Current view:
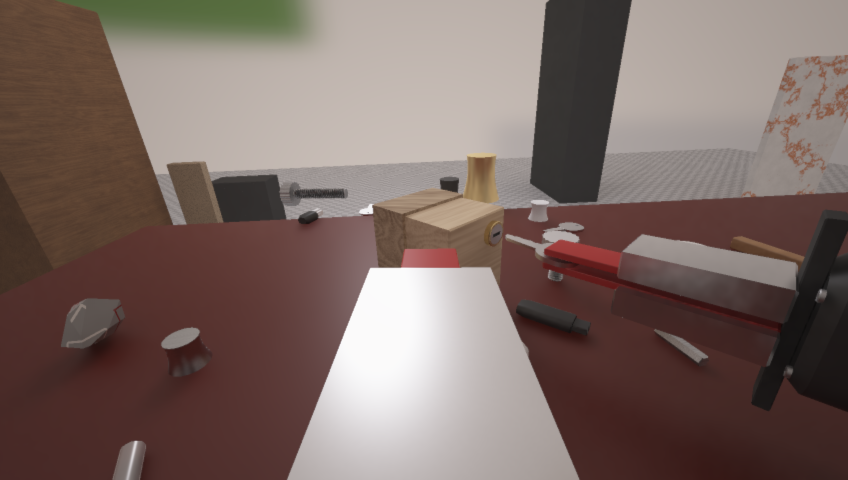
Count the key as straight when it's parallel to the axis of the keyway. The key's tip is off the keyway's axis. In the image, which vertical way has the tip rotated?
Up

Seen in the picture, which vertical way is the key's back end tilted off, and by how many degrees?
Down, 3.5°

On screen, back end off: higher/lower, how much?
Lower, 3.5°
